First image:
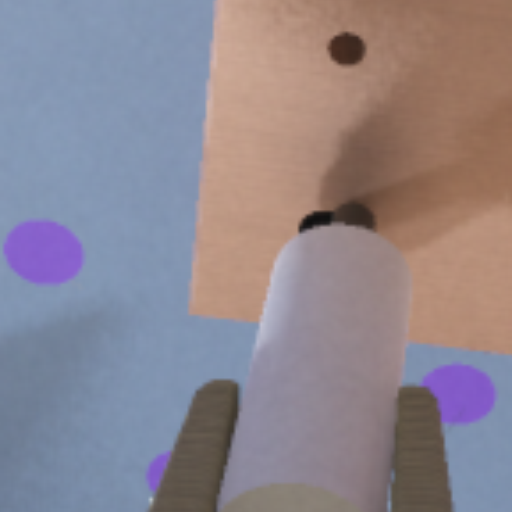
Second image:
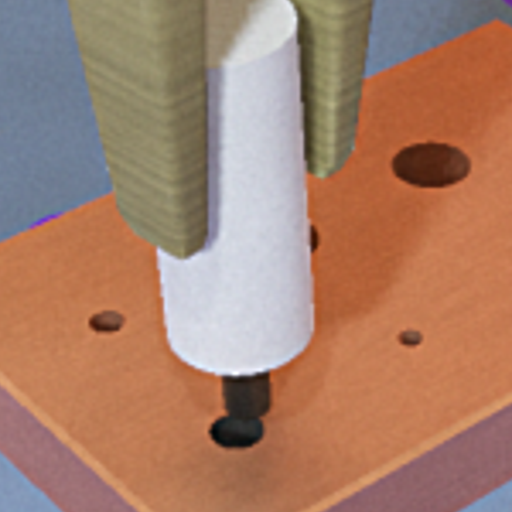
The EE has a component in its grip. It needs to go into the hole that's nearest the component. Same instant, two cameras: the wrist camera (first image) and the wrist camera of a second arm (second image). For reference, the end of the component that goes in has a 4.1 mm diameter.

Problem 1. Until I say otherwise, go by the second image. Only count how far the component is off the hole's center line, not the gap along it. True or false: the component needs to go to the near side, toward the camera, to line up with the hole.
True
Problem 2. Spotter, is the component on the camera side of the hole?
No
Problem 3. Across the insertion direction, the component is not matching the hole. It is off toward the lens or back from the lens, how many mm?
Back from the lens, 2.9 mm.
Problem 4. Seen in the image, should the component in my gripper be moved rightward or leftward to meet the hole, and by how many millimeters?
Leftward, 1.0 mm
